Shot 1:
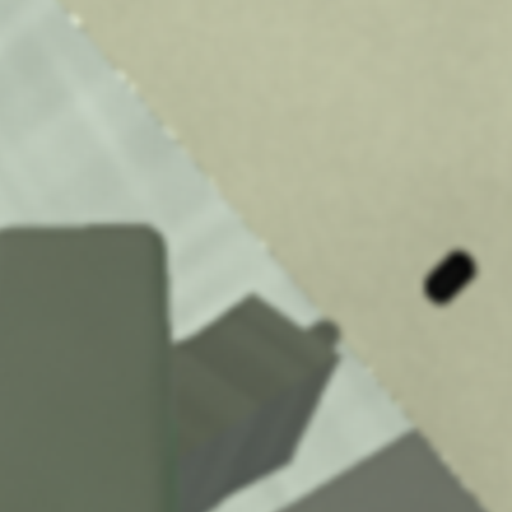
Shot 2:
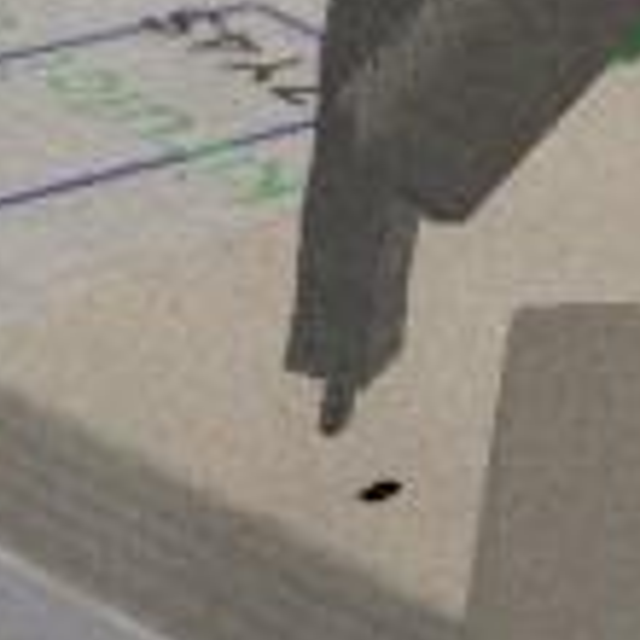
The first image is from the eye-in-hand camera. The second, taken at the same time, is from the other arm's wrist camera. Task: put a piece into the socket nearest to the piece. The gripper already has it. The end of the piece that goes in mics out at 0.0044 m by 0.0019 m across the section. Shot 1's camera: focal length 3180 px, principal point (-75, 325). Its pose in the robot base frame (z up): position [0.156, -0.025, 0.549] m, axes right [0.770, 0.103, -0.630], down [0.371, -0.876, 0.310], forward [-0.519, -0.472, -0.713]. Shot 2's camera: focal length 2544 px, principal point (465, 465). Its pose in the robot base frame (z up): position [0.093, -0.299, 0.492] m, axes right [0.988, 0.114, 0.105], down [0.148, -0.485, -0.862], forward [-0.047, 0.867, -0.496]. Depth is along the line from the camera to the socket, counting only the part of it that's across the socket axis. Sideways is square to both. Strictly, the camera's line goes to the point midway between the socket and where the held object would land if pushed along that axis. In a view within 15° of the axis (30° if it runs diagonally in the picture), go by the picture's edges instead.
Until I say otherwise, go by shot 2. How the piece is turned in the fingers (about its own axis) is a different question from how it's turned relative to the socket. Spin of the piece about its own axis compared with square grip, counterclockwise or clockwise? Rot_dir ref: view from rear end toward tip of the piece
Clockwise
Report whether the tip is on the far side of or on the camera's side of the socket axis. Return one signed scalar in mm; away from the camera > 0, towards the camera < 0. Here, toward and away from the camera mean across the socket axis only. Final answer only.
-3
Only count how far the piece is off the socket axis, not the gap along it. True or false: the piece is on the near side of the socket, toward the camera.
True
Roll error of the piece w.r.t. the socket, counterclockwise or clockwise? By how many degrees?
Counterclockwise, 17°
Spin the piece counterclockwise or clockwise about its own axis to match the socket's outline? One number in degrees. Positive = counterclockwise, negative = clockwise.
-17
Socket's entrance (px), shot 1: (449, 277)
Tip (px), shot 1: (321, 346)
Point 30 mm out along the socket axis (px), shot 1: (179, 435)
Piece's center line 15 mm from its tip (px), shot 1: (192, 427)
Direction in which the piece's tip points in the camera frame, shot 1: [0.60, -0.32, 0.73]
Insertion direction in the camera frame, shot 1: [0.63, -0.31, 0.71]
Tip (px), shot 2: (335, 424)
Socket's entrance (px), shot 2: (380, 491)
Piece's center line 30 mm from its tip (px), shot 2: (379, 82)
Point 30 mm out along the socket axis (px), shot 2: (413, 165)
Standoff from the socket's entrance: 8 mm
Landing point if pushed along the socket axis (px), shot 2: (327, 507)
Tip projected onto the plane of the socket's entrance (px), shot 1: (387, 308)
